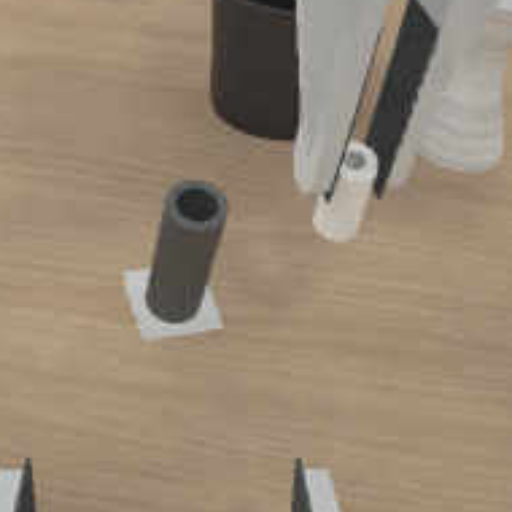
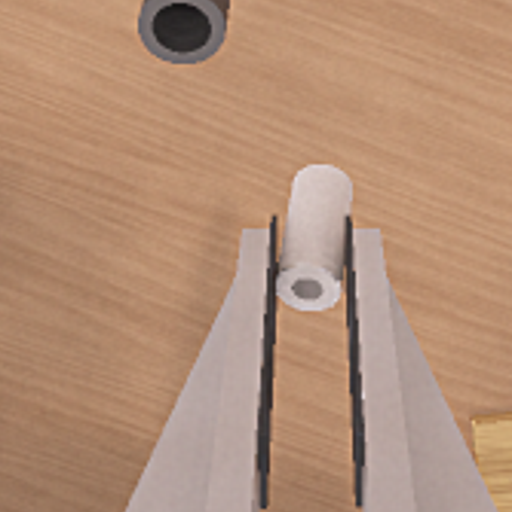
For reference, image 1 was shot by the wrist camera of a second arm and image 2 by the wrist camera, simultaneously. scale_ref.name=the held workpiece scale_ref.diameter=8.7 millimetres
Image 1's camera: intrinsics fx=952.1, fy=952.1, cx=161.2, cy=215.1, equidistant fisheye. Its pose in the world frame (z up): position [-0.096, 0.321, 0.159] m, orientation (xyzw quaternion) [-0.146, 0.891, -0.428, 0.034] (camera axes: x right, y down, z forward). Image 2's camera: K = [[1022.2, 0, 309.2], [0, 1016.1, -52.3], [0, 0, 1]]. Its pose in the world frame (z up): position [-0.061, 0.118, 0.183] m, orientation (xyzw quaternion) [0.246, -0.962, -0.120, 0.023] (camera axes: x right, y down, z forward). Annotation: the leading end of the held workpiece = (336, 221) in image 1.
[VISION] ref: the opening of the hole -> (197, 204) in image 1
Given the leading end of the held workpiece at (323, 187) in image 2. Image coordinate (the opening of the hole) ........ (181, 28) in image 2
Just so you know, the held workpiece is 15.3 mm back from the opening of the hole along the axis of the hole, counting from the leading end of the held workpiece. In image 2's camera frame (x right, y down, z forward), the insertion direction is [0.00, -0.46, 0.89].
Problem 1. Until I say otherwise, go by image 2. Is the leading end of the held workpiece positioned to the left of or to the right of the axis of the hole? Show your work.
Tip at (323, 187), hole at (181, 28)
Gap along the axis ≈ 15.3 mm
Pushed straight in, it lands at (321, 122)
Its miss has a component of 147.5 px to the right
Scale that way ≈ 6.51 px/mm
Offset = 147.5 / 6.51 = 22.7 mm
So: right
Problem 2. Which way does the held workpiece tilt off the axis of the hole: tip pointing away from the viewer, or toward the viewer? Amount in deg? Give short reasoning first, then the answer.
Tip at (323, 187)
10 mm back along its center line: (315, 238)
If it were straight, that would be at (324, 236)
The difference has a component of 2.6 px away from the viewer
At about 5.53 px/mm, that's 2.6 / 5.53 = 0.5 mm
Its tail end leans asin(0.5 / 10) = 3° that way, so its tip points toward the viewer
So: toward, 3 degrees
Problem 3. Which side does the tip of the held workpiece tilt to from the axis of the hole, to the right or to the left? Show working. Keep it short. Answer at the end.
Tip at (323, 187)
10 mm back along its center line: (315, 238)
If it were straight, that would be at (324, 236)
The difference has a component of 8.4 px to the left
At about 7.34 px/mm, that's 8.4 / 7.34 = 1.1 mm
Its tail end leans asin(1.1 / 10) = 6° that way, so its tip points to the right
So: right
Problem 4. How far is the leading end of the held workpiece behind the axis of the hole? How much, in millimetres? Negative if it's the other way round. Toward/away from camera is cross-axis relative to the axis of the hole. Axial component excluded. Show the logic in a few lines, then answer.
Image 2: tip at (323, 187), hole at (181, 28)
Image 1: tip at (336, 221), hole at (197, 204)
Let g be the gap along the axis, d the offset away from image 2's camera, and s the offset to the right in image 2
s ≈ 22.7 mm
In image 2 it looks 18.7 mm out along the axis: 0.54 g + 0.83 d - 0.11 s = 18.7
In image 1 it looks 3.3 mm out along the axis: 0.63 g - 0.74 d + 0.23 s = 3.3
Solving: g = 15.3 mm, d = 15.6 mm
So: +15.6
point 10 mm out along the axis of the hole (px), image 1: (204, 173)
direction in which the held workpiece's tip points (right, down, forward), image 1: [-0.02, 0.56, 0.83]
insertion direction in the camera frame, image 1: [-0.12, 0.60, 0.79]
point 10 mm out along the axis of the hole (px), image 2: (173, 65)
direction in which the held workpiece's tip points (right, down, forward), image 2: [0.12, -0.49, 0.86]
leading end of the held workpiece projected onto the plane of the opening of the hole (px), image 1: (315, 267)
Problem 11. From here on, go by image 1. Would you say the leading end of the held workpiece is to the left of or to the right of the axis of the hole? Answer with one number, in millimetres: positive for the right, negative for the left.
+27.0
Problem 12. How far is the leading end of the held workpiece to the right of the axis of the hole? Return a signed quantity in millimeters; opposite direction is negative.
+27.0
